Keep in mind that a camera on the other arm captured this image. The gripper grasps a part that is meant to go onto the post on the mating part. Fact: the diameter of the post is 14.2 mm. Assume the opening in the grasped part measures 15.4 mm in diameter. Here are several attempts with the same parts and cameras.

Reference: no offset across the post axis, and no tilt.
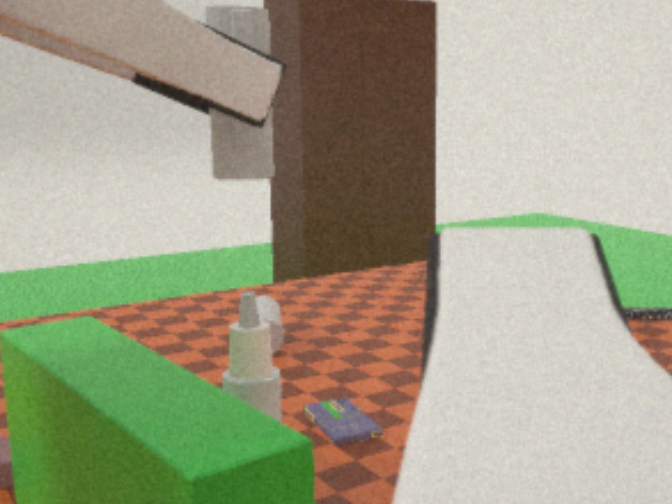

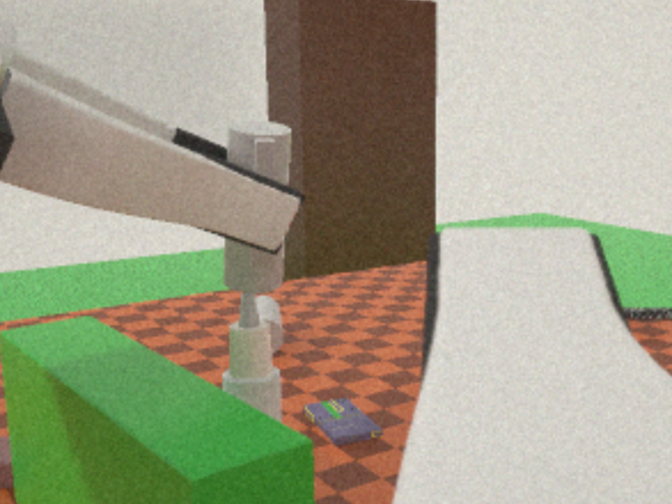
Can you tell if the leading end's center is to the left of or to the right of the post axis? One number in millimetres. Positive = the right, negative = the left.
1.7
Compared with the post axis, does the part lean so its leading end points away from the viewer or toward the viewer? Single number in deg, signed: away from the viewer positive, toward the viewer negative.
11
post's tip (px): (248, 293)
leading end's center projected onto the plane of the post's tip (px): (253, 292)
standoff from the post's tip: 3.6 mm

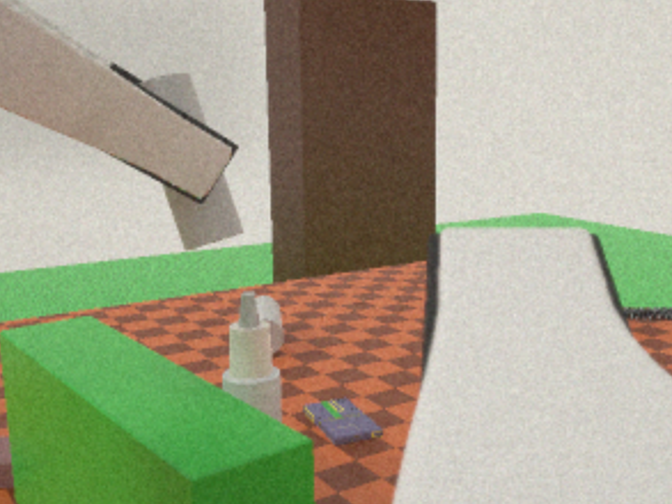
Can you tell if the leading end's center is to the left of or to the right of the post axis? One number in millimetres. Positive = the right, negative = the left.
-9.5
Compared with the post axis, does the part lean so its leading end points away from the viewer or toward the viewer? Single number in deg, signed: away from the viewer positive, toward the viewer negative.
-10
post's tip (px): (248, 293)
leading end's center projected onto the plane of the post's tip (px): (217, 299)
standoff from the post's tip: 18.5 mm

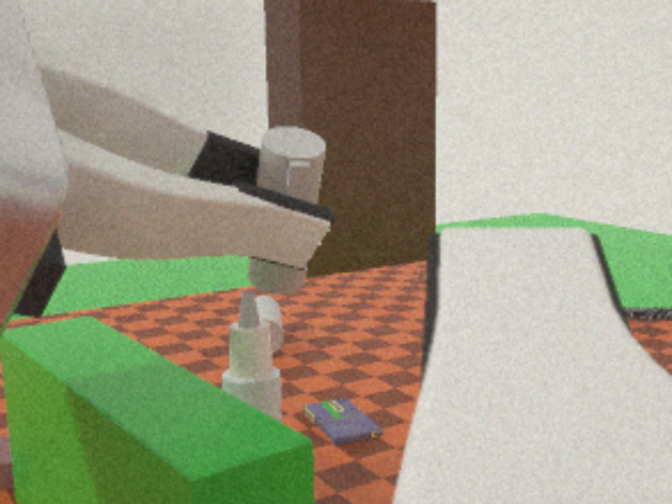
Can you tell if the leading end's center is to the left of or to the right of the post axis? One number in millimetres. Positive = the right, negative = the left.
9.3
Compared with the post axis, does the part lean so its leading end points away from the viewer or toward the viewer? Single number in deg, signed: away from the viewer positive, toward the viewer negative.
26
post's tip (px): (248, 293)
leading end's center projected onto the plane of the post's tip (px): (276, 289)
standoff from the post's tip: 4.2 mm

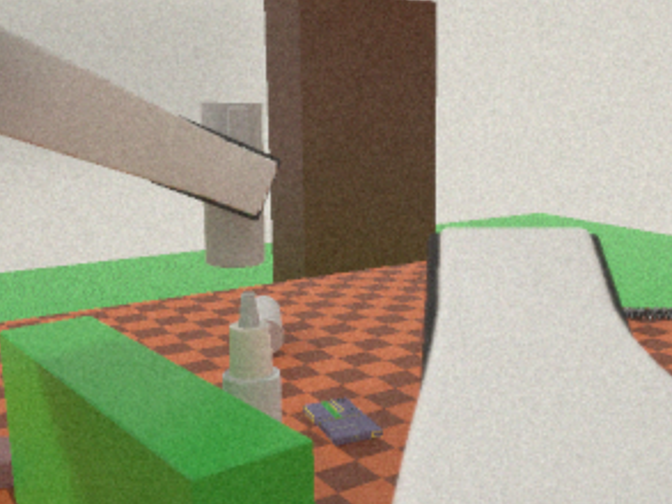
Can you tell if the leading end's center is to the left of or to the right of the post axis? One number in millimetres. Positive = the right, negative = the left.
-3.6
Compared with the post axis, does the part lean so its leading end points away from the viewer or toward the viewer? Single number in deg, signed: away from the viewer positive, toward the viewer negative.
1
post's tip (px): (248, 293)
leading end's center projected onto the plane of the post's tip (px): (236, 292)
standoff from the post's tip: 10.2 mm

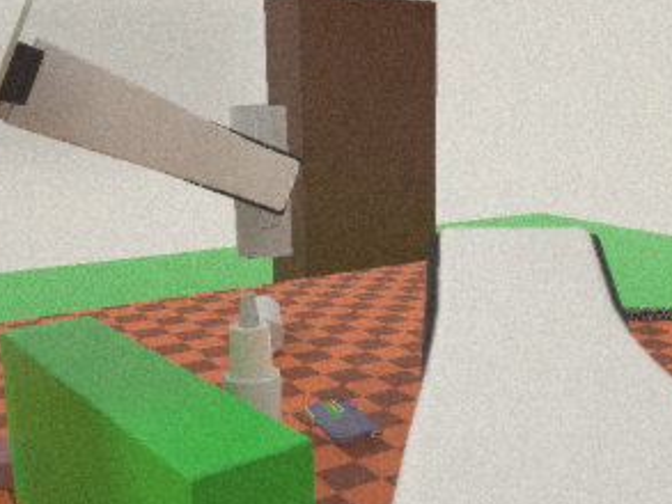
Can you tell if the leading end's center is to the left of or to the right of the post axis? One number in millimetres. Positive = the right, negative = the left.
5.9
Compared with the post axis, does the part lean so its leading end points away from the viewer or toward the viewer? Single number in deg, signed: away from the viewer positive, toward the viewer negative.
-7
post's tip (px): (248, 293)
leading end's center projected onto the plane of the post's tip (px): (265, 279)
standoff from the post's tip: 8.3 mm

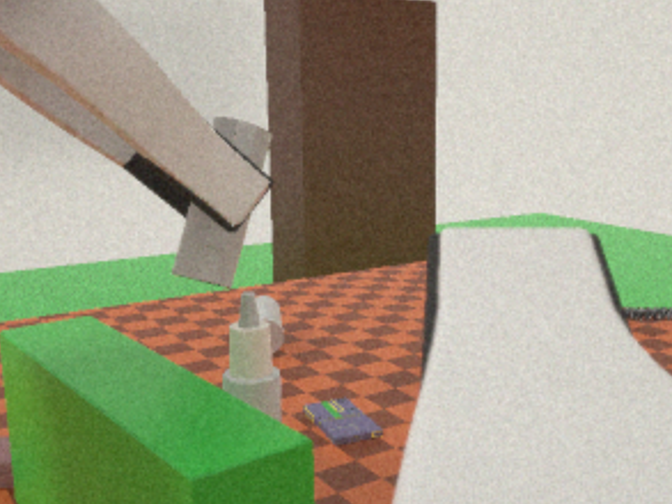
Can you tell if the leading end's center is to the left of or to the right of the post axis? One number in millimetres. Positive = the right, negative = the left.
-14.3
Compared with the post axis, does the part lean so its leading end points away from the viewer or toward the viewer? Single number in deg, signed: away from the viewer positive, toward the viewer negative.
-14
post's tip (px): (248, 293)
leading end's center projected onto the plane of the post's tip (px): (202, 299)
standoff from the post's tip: 5.8 mm
